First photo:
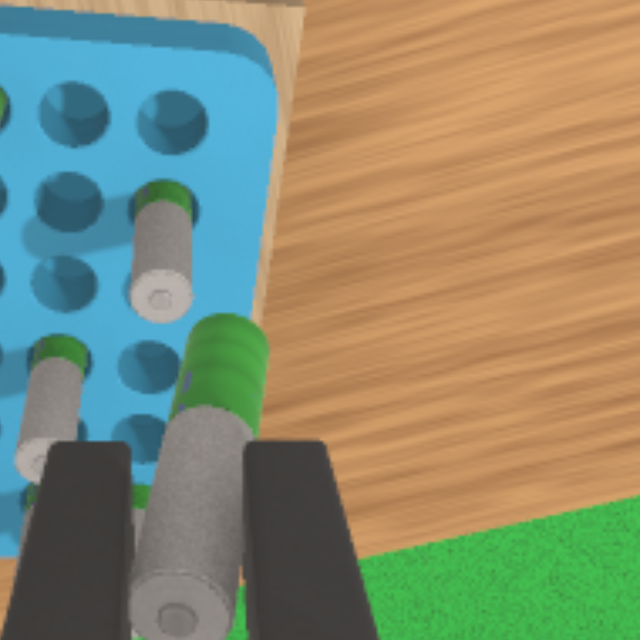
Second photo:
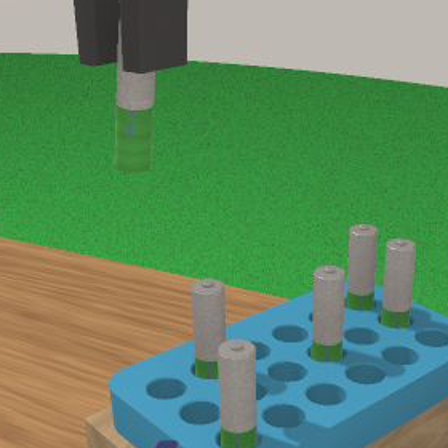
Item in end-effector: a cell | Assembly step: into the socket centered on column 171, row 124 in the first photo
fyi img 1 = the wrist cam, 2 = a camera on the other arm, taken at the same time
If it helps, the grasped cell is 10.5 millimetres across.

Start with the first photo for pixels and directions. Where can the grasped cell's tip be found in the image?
(228, 346)
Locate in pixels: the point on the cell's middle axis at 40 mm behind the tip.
(184, 582)
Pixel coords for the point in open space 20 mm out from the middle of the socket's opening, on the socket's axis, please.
(170, 172)
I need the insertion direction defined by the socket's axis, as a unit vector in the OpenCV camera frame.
[0.01, -0.41, 0.91]
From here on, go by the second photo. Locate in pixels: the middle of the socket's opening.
(166, 387)
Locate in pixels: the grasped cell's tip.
(132, 167)
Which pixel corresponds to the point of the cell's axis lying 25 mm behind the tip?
(135, 84)
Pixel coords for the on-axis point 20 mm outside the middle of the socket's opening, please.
(162, 333)
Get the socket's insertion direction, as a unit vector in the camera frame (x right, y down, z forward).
[0.01, 0.86, 0.50]
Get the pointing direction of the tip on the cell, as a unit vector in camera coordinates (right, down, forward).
[-0.10, 0.81, 0.58]
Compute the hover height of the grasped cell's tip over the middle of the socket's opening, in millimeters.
72 mm
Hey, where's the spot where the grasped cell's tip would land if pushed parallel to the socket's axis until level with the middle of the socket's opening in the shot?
(149, 380)
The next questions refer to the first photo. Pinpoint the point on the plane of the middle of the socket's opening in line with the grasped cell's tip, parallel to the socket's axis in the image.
(213, 119)
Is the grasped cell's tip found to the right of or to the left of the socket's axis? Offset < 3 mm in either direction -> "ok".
right
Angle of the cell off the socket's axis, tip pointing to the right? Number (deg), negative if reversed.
+8
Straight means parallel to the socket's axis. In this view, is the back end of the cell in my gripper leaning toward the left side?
Yes
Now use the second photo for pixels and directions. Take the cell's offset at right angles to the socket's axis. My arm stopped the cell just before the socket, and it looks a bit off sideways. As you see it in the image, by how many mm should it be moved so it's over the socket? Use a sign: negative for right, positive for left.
-5 mm
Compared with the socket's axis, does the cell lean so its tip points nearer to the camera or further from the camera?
further
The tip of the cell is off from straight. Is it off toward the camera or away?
away
